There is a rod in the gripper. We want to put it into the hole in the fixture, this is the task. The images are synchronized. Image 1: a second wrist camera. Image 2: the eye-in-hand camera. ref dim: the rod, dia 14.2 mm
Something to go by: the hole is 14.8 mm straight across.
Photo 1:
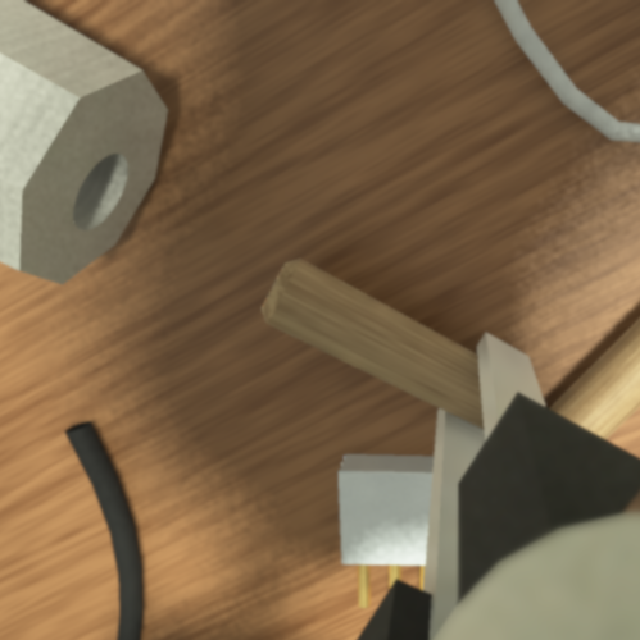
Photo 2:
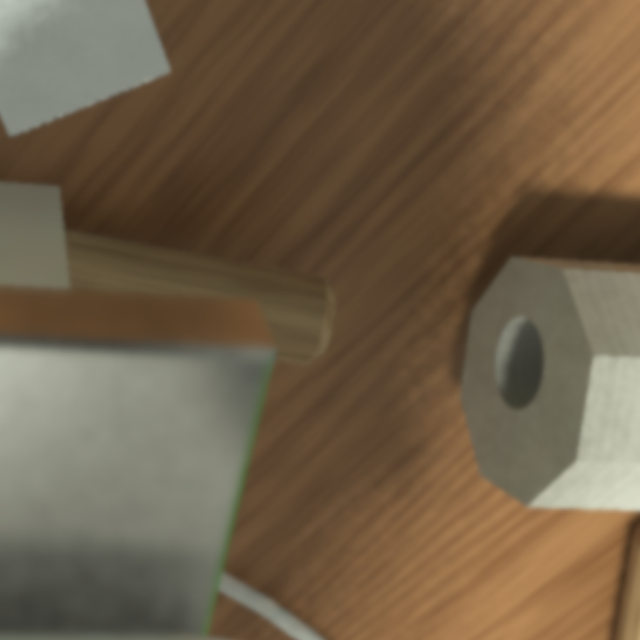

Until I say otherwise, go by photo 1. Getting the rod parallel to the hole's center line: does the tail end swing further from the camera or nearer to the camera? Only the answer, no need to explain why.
nearer
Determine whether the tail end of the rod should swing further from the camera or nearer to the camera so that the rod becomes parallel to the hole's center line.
nearer
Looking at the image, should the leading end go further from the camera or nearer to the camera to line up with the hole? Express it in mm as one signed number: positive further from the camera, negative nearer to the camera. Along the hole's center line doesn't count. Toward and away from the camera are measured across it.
-6.0
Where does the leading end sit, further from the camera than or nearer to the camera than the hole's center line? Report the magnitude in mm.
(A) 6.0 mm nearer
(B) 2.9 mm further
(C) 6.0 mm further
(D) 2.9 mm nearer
C
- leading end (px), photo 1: (273, 285)
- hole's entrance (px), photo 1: (101, 192)
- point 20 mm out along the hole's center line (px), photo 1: (212, 252)
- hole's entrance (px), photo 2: (518, 363)
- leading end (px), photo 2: (326, 322)
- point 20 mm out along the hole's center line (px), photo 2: (399, 357)
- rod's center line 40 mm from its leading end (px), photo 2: (76, 277)
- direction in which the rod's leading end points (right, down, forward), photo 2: [0.98, 0.18, 0.02]
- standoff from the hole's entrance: 30.9 mm
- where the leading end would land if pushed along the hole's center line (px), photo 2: (508, 332)
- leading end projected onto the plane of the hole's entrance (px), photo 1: (114, 201)
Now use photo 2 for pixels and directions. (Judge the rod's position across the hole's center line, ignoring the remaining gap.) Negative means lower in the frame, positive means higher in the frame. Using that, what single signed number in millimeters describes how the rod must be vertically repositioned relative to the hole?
-4.8 mm
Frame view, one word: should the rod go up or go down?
down
